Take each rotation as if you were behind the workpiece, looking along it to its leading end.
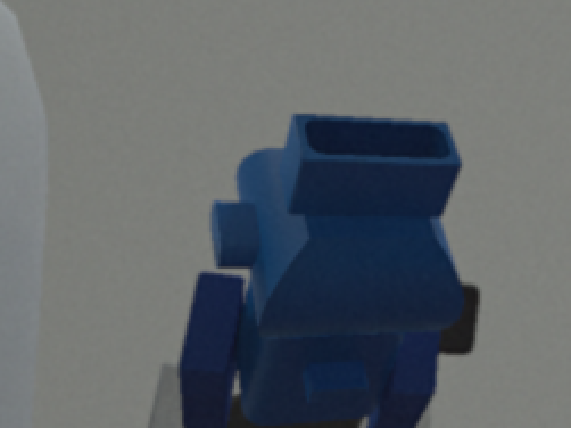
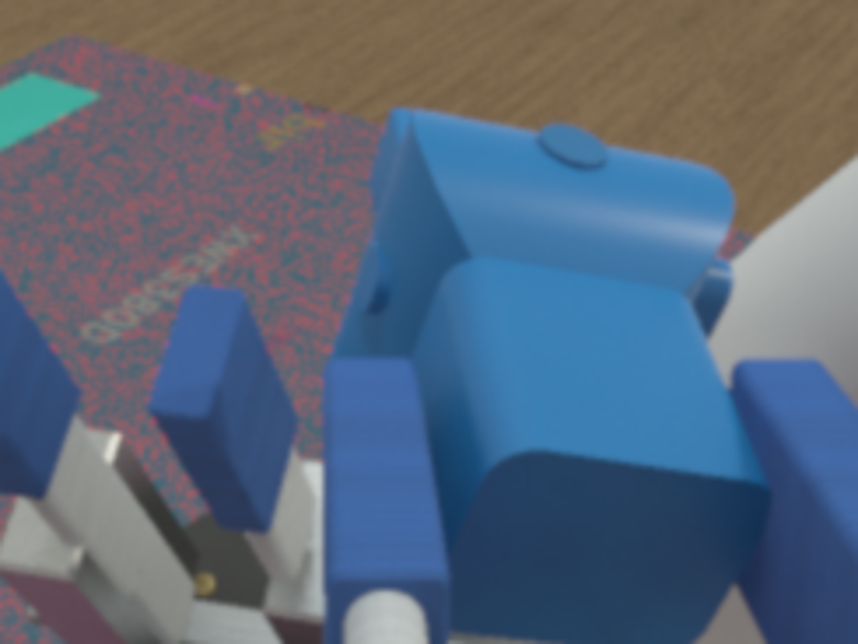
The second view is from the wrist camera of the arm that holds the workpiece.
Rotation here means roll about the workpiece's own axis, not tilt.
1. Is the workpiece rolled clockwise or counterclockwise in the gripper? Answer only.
clockwise
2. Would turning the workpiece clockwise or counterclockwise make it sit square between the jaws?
counterclockwise
